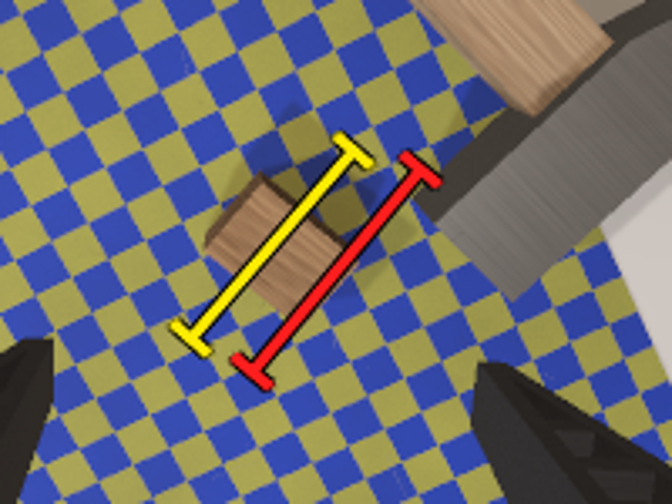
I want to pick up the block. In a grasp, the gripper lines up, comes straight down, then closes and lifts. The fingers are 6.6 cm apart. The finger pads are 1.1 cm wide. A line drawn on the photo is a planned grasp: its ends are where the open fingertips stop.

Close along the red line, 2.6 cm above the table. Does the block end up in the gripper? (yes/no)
no
